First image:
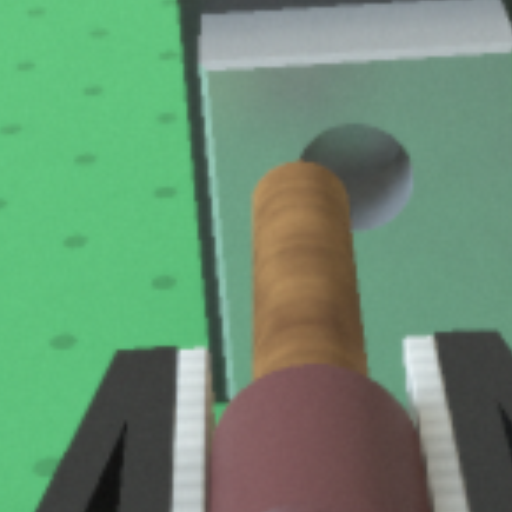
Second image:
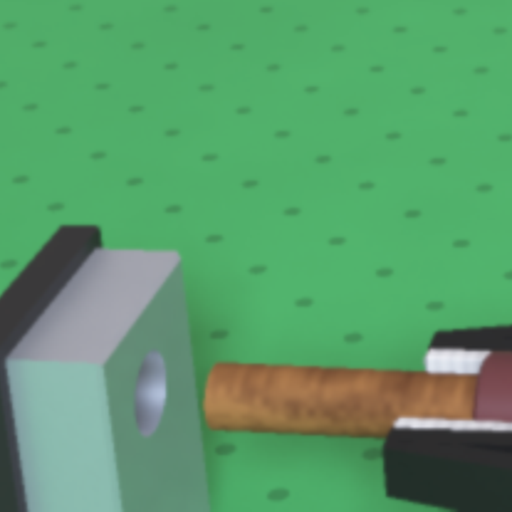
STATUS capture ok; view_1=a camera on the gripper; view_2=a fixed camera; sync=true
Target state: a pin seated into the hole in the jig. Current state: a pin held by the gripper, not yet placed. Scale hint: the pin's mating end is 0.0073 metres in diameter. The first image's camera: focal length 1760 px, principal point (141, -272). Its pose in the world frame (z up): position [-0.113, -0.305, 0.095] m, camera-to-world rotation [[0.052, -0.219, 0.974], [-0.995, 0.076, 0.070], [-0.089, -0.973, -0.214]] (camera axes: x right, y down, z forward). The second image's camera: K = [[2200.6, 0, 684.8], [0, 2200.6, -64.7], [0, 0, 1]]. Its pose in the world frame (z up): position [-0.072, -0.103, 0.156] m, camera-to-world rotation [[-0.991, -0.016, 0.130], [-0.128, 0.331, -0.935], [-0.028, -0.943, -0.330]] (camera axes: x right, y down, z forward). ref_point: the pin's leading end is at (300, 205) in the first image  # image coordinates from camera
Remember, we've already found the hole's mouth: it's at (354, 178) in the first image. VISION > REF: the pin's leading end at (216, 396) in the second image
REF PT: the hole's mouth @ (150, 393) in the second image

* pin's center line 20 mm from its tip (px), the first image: (309, 355)
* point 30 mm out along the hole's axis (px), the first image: (385, 395)
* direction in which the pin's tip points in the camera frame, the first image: [0.06, -0.22, 0.97]
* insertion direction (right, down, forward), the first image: [0.05, -0.22, 0.97]
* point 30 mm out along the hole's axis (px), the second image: (410, 404)
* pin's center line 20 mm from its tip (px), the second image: (393, 404)
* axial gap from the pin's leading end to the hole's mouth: 9.5 mm
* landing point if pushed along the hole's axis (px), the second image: (133, 392)
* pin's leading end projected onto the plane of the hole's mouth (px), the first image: (295, 149)

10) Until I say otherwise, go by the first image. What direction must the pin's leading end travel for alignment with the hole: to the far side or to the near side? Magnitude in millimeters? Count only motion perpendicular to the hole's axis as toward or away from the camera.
far side, 3.0 mm

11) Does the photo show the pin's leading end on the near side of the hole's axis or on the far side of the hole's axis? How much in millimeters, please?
near side, 3.0 mm

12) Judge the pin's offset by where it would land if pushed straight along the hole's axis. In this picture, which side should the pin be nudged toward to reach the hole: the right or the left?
It should be nudged toward the right.
